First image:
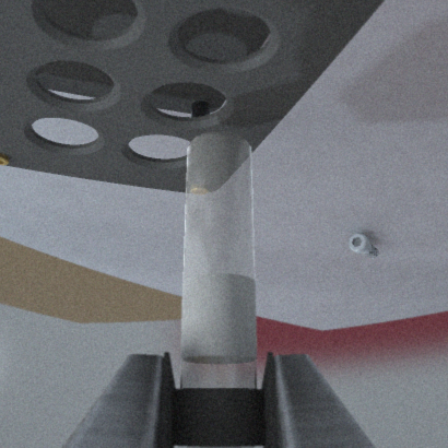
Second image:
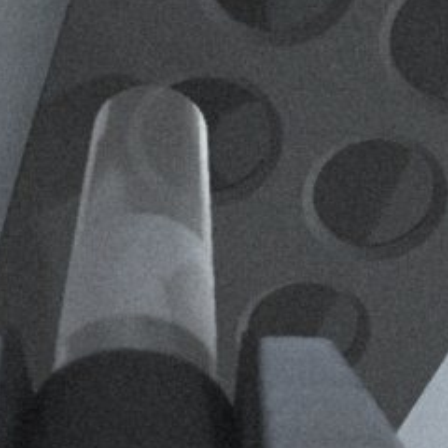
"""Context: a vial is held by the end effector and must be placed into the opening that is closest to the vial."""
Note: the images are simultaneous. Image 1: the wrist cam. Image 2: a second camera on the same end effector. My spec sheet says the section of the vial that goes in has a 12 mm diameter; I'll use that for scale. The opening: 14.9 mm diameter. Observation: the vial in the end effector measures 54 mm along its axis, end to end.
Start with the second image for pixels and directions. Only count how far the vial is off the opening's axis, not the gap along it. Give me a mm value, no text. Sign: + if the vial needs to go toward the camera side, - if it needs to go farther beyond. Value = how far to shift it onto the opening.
-3.7
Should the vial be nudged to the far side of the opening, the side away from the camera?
Yes
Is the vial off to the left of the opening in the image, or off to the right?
It's off to the left.
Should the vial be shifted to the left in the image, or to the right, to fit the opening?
It should be shifted to the right.
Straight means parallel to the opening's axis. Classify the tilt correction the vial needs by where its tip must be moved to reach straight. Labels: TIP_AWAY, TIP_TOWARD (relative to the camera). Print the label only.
TIP_AWAY
